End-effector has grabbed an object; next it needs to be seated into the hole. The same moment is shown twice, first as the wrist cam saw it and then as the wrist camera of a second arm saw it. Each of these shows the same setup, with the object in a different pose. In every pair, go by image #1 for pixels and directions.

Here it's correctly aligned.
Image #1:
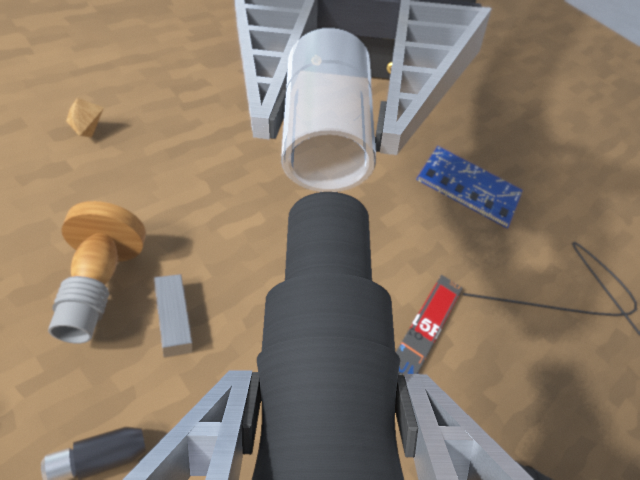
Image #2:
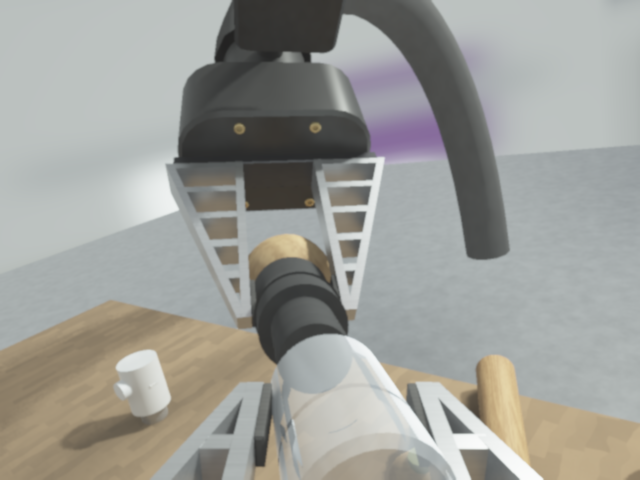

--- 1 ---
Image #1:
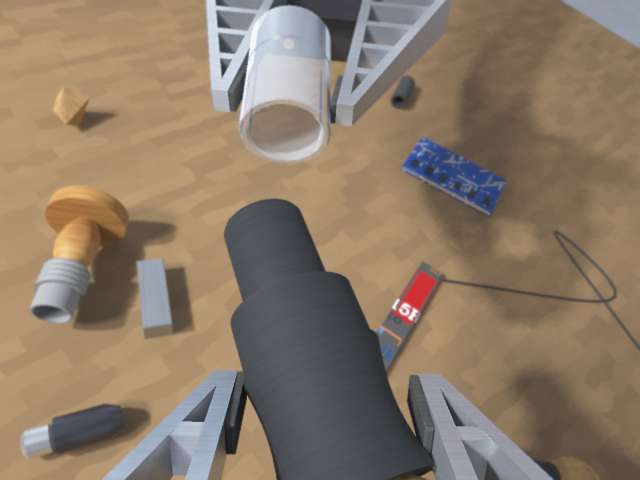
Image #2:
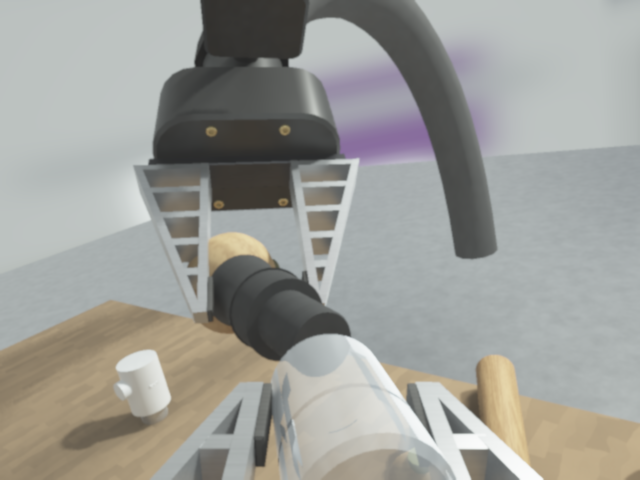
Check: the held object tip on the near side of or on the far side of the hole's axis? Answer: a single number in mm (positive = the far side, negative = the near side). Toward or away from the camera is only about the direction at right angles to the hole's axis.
2
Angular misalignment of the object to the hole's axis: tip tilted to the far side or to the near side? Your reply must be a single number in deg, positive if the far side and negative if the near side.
4
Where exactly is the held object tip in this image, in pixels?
(262, 224)
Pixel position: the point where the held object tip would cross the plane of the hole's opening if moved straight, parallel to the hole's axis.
(270, 137)
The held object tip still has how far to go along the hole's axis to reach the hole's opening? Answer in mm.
31 mm

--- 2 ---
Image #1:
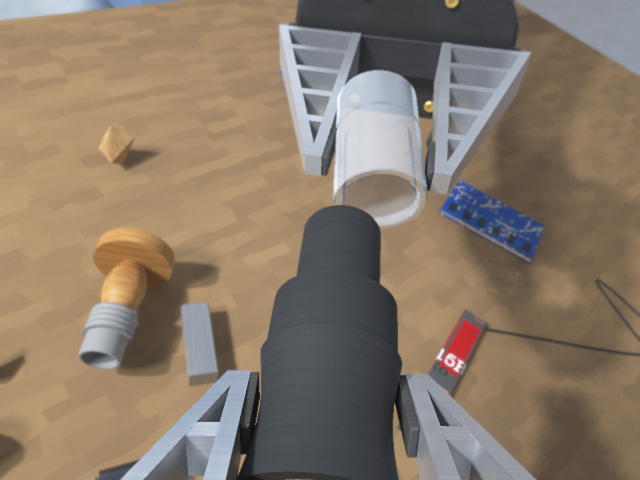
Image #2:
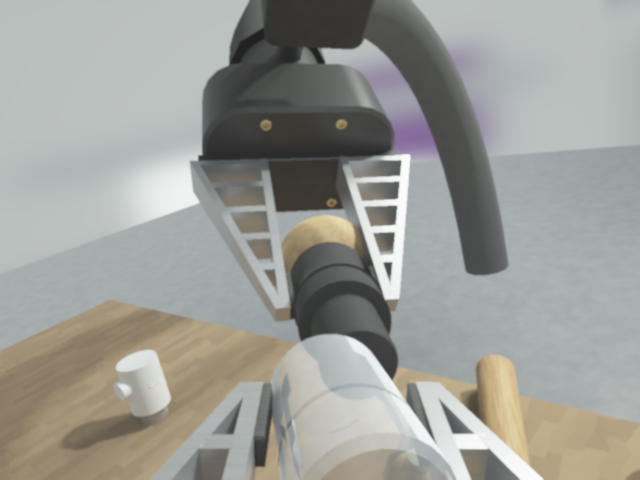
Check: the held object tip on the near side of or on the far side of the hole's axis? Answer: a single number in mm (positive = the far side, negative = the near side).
-1
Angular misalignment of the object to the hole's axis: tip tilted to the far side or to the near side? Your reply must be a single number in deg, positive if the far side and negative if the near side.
6
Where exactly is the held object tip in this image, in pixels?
(342, 231)
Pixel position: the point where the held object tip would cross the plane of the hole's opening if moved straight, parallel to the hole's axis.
(343, 200)
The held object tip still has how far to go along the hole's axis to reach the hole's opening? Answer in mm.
11 mm

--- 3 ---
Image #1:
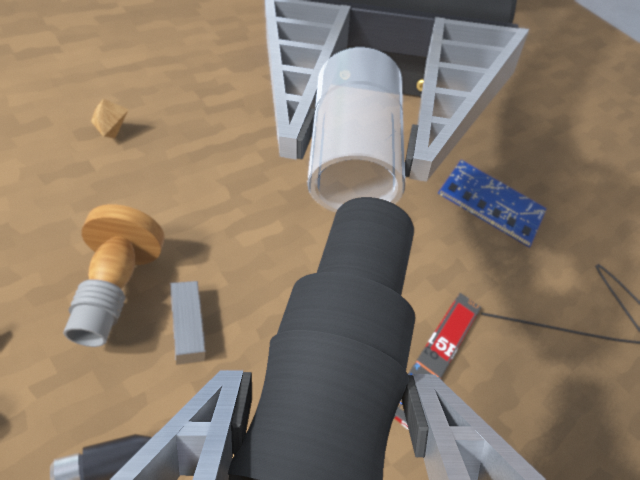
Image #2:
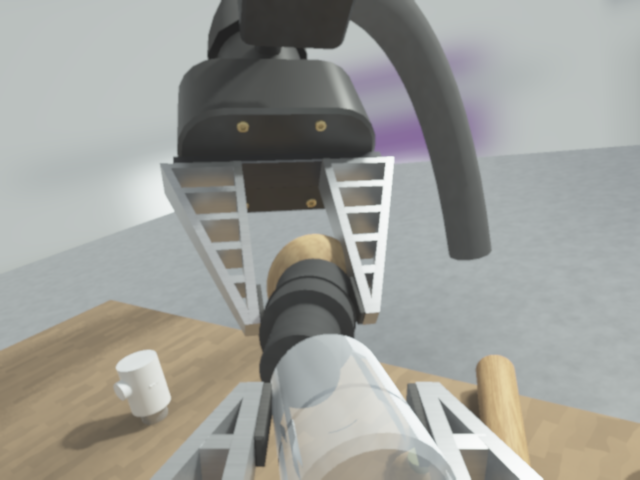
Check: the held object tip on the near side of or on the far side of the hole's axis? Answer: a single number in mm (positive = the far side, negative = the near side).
1
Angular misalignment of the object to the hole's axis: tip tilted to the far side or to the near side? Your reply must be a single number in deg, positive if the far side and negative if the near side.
2
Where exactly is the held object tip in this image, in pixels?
(374, 222)
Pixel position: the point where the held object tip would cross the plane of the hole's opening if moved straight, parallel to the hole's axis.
(375, 189)
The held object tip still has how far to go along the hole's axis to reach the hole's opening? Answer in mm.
11 mm

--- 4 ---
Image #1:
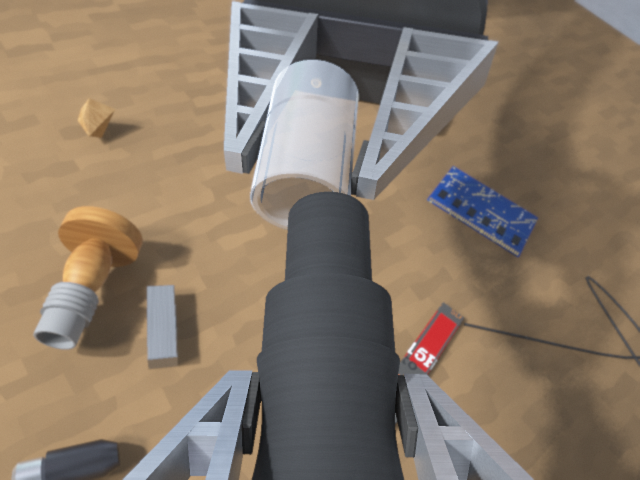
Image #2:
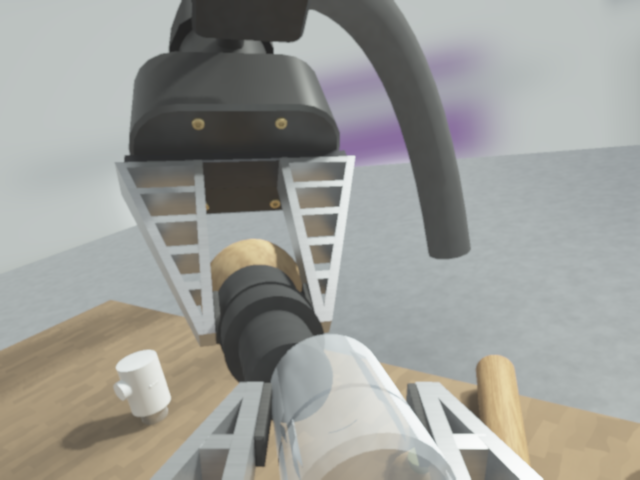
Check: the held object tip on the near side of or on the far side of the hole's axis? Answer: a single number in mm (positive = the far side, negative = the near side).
-1
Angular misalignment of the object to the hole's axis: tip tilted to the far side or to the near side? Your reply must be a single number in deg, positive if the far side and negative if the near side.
0
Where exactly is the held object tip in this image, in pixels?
(328, 215)
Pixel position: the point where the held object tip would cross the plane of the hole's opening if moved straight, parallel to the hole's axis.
(329, 206)
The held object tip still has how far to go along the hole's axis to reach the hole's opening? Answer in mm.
3 mm

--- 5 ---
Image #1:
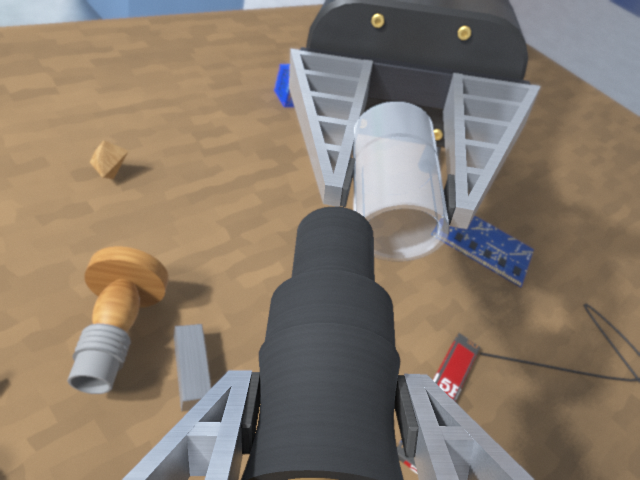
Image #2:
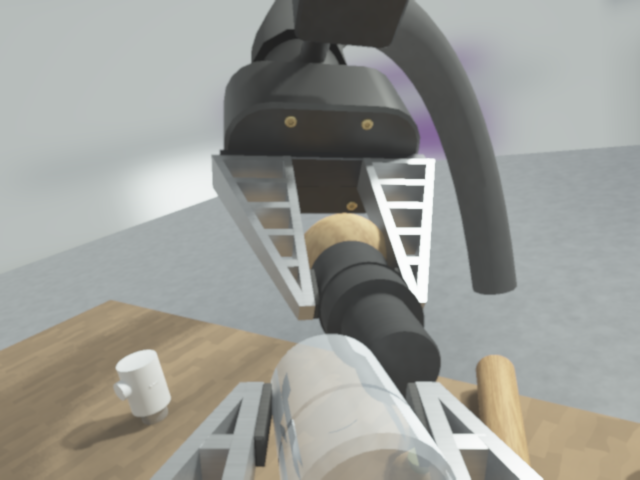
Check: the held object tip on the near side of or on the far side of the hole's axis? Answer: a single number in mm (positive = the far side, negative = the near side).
-5
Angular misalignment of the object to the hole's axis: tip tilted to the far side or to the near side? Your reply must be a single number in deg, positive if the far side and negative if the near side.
6
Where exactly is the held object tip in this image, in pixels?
(335, 232)
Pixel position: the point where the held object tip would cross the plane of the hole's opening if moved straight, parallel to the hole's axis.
(335, 226)
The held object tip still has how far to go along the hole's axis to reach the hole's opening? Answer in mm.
2 mm
